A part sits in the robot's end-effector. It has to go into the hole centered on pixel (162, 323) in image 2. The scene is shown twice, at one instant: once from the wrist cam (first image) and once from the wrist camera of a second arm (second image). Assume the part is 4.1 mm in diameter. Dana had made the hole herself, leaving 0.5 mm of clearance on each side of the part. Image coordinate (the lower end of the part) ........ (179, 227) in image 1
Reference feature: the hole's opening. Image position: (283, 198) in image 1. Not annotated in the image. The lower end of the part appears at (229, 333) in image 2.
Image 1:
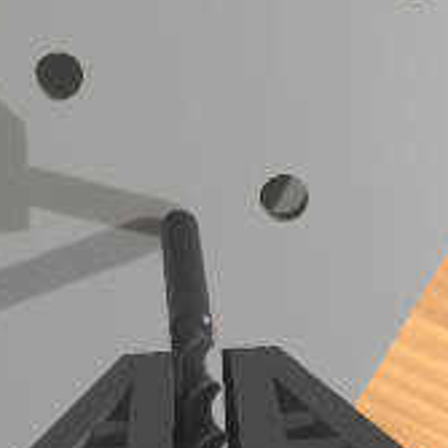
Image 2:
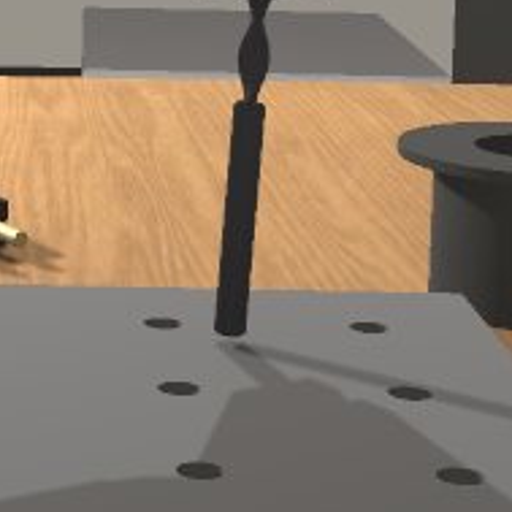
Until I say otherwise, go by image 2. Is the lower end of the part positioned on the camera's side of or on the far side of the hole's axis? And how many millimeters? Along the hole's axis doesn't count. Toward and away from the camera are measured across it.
camera's side, 7.5 mm
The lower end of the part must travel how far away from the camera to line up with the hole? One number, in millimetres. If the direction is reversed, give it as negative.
+7.5
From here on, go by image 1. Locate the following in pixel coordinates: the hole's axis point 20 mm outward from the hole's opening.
(297, 246)
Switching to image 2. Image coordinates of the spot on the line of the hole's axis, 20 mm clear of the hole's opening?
(166, 173)
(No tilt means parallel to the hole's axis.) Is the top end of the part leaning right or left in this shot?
Right.
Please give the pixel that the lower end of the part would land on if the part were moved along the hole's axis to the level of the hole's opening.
(229, 343)
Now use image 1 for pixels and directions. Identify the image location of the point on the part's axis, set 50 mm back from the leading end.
(202, 424)
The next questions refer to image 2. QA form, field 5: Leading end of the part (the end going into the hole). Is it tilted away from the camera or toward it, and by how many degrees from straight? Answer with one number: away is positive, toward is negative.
-4°
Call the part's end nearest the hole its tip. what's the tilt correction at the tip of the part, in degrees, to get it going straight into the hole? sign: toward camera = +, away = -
-4°
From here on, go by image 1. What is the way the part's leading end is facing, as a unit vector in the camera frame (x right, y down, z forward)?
[-0.01, -0.30, 0.95]
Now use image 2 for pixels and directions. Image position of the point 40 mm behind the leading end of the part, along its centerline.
(257, 21)
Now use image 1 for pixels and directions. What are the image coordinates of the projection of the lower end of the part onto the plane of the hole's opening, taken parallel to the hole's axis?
(178, 224)
